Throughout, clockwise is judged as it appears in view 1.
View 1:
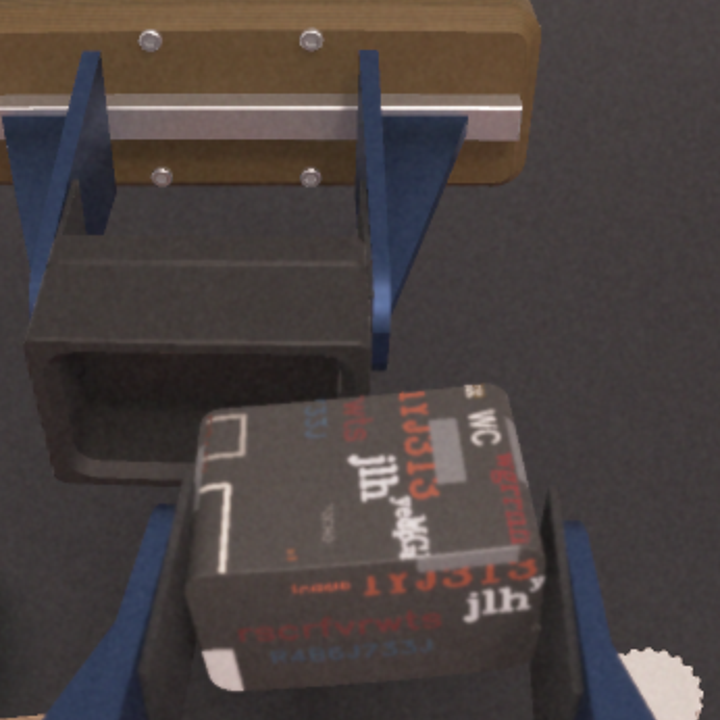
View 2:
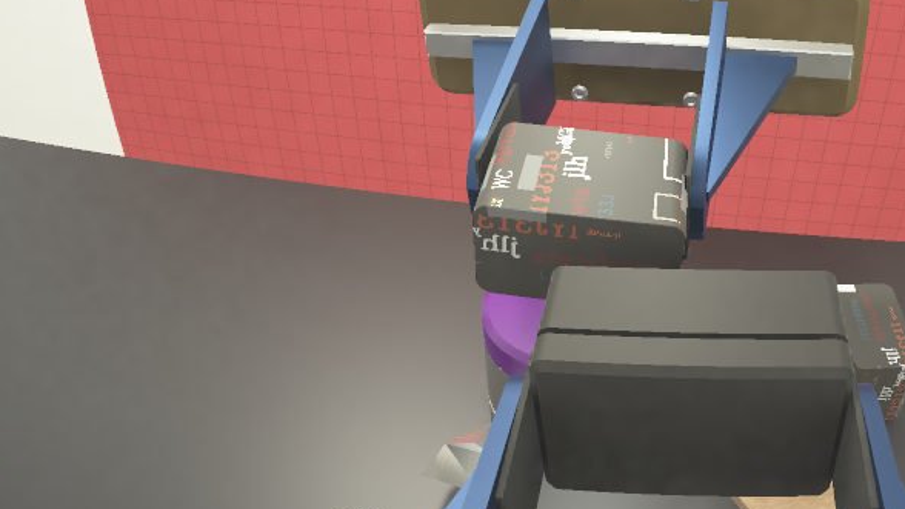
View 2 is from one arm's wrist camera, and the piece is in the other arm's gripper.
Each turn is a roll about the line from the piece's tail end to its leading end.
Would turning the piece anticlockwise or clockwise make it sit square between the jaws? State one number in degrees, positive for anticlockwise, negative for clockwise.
-6
